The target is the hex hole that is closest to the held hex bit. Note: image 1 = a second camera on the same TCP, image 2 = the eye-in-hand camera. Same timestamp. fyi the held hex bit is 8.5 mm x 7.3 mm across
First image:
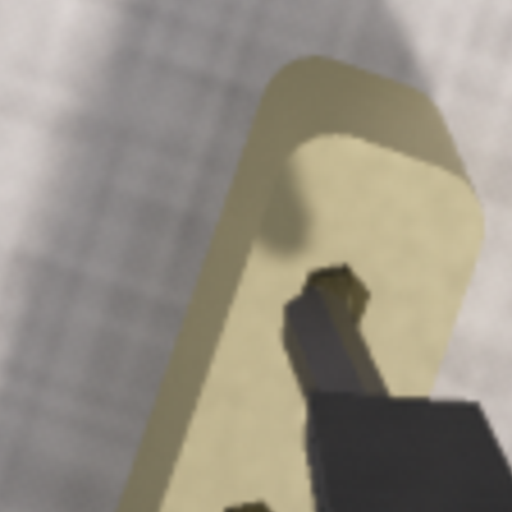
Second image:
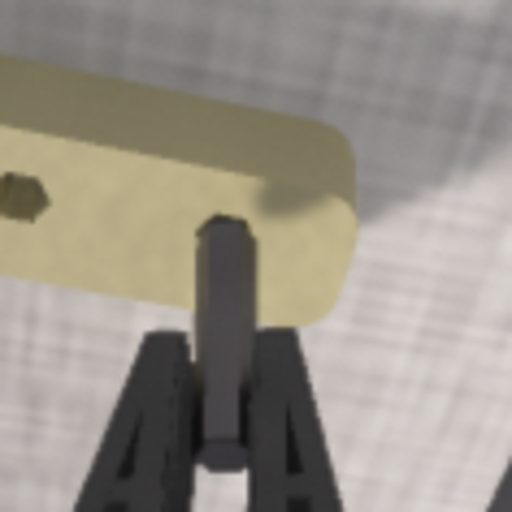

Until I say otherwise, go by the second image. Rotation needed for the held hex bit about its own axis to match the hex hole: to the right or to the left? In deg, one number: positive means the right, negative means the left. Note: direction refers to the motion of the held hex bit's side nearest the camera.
16
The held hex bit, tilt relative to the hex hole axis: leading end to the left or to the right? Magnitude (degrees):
left, 2°
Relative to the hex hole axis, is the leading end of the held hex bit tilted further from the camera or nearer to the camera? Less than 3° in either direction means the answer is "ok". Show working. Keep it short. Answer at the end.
If it were straight, the held hex bit would be seen about 35° from end-on
It's seen about 45° from end-on
Its back end leans 45 - 35 = 10° further from the camera, so its leading end points nearer to the camera
=> nearer
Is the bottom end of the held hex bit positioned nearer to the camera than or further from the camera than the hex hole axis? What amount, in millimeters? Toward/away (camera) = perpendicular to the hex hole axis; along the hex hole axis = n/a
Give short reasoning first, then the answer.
The second image: leading end at [227, 238], hex hole at [225, 237]
The first image: leading end at [312, 318], hex hole at [333, 299]
Let g be the gap along the axis, d the offset away from the second image's camera, and s the offset to the right in the second image
s ≈ 0.3 mm
In the second image it looks 0.1 mm out along the axis: 0.58 g + 0.82 d = 0.1
In the first image it looks -2.8 mm across the axis (right is positive): 0.92 d + 0.39 s = -2.8
Solving: g = 4.7 mm, d = -3.2 mm
=> nearer, 3.2 mm
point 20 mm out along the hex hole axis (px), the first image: [360, 429]
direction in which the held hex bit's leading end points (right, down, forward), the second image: [-0.03, -0.78, 0.62]
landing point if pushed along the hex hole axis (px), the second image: [228, 220]
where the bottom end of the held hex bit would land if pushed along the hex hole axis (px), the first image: [307, 292]
